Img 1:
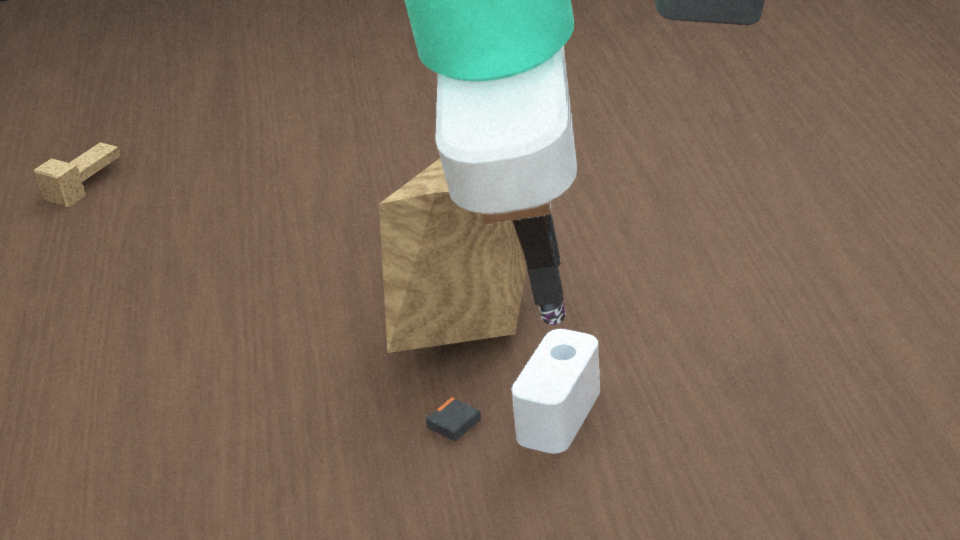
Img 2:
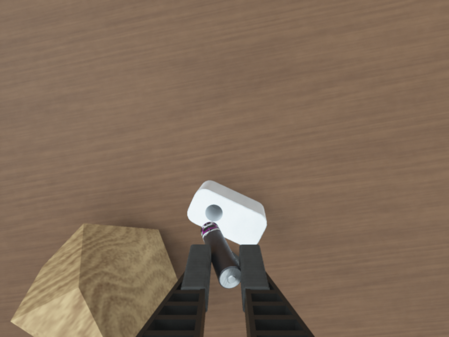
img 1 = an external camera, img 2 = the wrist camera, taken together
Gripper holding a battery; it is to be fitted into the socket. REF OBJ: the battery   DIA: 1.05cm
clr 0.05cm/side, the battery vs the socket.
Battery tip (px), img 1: (553, 315)
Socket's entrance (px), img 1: (563, 352)
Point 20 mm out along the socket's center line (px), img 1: (560, 315)
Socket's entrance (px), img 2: (213, 213)
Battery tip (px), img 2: (209, 229)
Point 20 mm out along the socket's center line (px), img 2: (209, 224)
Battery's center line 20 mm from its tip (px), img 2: (217, 248)
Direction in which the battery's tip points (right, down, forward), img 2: [-0.25, -0.25, 0.94]
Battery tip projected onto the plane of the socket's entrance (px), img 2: (214, 217)
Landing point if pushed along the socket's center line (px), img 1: (555, 352)
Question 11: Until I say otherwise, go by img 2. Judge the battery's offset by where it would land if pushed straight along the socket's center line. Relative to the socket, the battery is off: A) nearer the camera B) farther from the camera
B
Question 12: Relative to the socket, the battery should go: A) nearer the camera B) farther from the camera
A
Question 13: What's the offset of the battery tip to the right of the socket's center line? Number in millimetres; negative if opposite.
1
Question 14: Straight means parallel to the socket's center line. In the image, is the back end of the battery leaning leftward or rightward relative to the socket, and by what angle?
Rightward, 20°
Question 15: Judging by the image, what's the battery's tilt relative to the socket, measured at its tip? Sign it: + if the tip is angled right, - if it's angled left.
-20°
